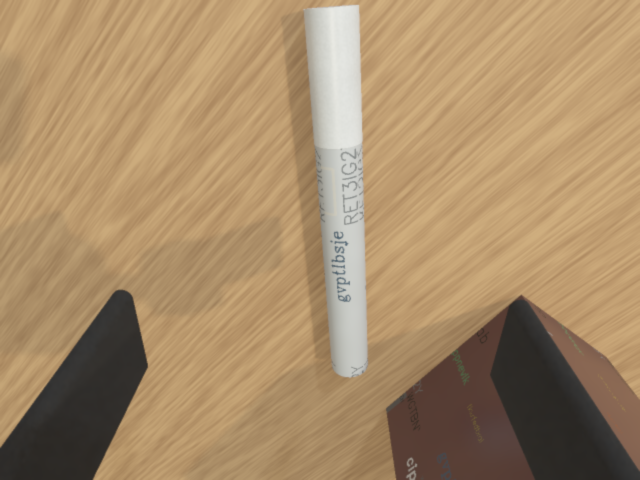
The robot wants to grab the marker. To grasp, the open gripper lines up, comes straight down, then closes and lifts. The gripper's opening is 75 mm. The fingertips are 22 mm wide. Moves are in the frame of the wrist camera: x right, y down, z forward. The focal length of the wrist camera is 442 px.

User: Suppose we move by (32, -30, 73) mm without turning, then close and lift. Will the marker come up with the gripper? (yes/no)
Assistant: yes

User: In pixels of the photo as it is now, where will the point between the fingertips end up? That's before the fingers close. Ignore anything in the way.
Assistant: (405, 213)

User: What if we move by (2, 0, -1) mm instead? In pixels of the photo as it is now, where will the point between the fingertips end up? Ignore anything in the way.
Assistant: (330, 337)

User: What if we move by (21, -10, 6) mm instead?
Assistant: (411, 284)

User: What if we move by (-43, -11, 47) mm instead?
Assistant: (182, 270)

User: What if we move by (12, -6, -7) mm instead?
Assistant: (380, 315)
